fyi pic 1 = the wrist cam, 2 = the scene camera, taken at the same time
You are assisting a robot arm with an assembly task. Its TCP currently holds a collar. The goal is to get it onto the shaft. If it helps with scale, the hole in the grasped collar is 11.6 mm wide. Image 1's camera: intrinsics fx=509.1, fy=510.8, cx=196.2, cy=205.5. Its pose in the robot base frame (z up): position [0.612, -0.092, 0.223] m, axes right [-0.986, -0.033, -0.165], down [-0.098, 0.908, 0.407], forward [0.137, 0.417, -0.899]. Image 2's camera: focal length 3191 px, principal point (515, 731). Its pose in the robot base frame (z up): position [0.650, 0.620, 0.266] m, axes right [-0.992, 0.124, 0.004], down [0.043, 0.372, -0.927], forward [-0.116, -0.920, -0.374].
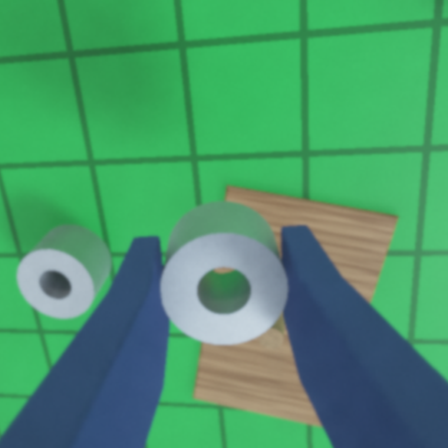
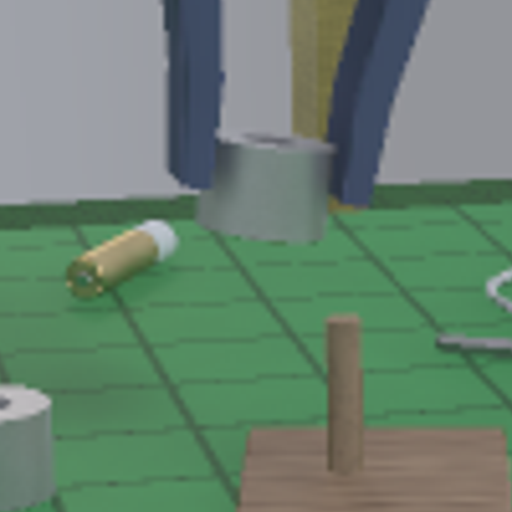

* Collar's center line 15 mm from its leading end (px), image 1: (223, 282)
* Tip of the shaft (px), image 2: (343, 318)
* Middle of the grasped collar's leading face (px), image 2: (260, 230)
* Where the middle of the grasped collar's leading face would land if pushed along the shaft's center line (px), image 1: (226, 232)
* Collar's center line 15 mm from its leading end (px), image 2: (268, 157)
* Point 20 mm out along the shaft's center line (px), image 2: (341, 219)

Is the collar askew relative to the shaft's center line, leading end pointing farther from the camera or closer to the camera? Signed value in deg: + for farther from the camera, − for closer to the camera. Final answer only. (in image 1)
3.7

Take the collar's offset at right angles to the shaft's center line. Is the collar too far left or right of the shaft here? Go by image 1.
left
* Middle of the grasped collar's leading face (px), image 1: (222, 251)

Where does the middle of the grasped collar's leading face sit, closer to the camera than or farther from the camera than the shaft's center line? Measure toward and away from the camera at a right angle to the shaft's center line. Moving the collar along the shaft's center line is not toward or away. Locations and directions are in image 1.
Closer

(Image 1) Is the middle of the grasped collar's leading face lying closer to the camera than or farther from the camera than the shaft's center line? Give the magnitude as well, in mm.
Closer, 32.1 mm
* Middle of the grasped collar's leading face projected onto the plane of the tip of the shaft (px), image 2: (261, 281)

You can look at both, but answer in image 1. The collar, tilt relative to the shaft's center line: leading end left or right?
Left

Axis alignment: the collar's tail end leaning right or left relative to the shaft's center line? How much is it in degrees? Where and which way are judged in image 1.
Right, 7.8°
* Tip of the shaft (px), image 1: (271, 338)

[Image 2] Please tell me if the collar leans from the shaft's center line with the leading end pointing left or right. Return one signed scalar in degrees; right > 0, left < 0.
-7.7

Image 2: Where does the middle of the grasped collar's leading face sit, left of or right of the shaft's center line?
Left

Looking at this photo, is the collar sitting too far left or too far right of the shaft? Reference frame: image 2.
It's sitting too far left.
